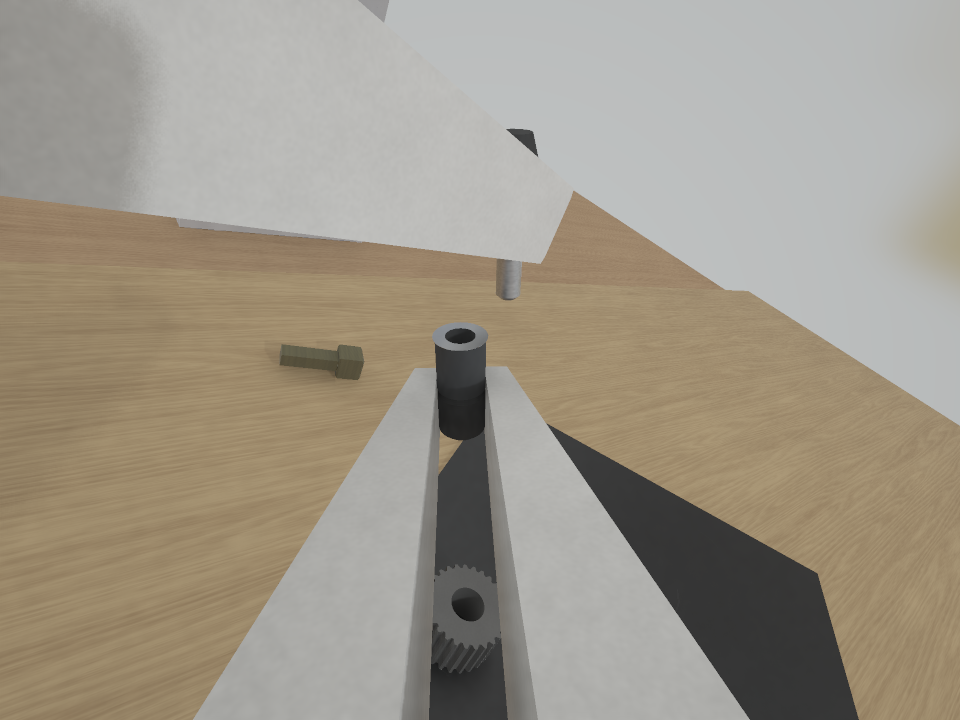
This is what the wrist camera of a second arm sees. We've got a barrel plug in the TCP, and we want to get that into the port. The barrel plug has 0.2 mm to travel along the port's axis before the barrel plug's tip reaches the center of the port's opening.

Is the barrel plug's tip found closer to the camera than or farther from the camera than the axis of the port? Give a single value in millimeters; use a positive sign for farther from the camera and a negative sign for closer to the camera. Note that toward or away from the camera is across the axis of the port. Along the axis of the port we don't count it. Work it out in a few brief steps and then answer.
Tip at (507, 296), port at (460, 336)
Gap along the axis ≈ 0.2 mm
Pushed straight in, it lands at (507, 297)
Its miss has a component of 38.6 px farther from the camera
Scale that way ≈ 2.25 px/mm
Offset = 38.6 / 2.25 = 17.2 mm
Final answer: 17.2

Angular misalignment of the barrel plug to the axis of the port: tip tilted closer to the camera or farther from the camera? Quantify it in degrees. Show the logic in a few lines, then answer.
If it were straight, the barrel plug would be seen about 64° from end-on
It's seen about 65° from end-on
Its rear end leans 65 - 64 = 1° farther from the camera, so its tip points closer to the camera
Final answer: 1° closer
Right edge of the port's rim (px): (475, 336)
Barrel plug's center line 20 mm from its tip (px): (511, 207)
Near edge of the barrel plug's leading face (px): (508, 300)
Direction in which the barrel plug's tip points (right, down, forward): [0.00, 0.85, 0.53]
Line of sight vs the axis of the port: 60°
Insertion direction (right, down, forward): [0.00, 0.84, 0.55]
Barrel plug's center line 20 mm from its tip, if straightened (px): (511, 207)
